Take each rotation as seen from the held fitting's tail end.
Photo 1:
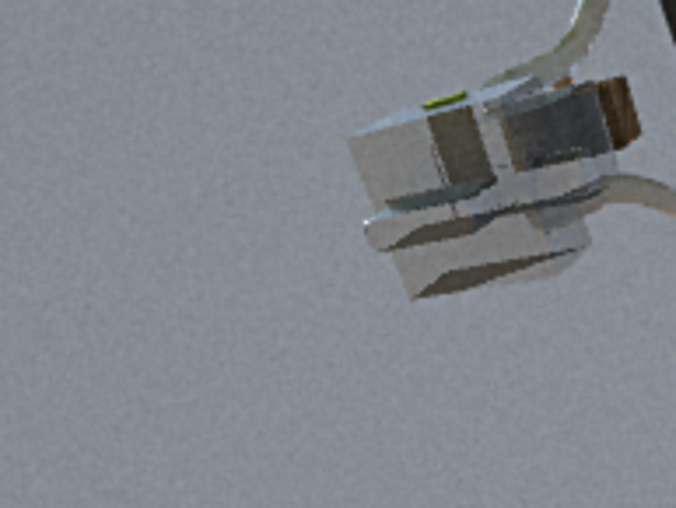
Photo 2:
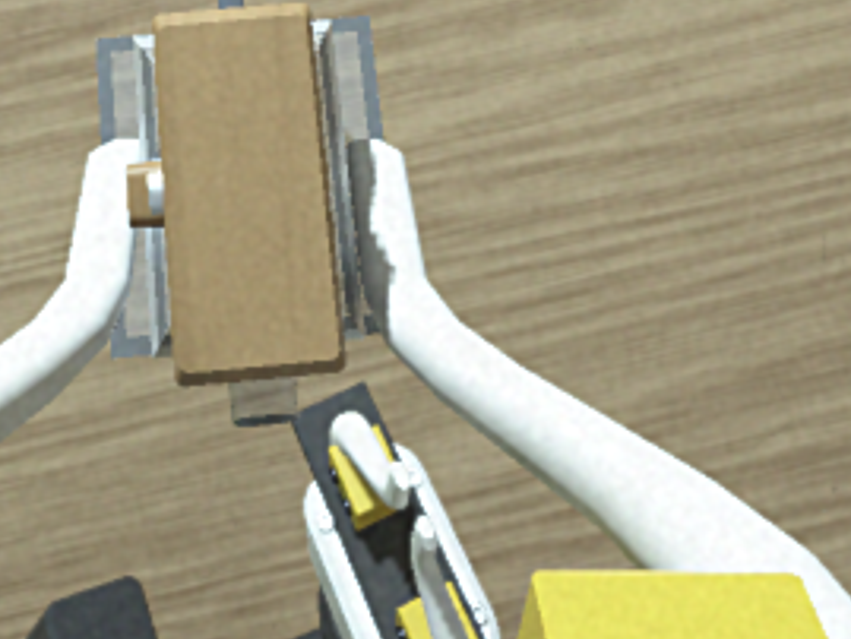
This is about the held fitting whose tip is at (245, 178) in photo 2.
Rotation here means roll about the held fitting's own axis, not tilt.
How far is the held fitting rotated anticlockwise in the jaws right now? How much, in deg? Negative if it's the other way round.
5
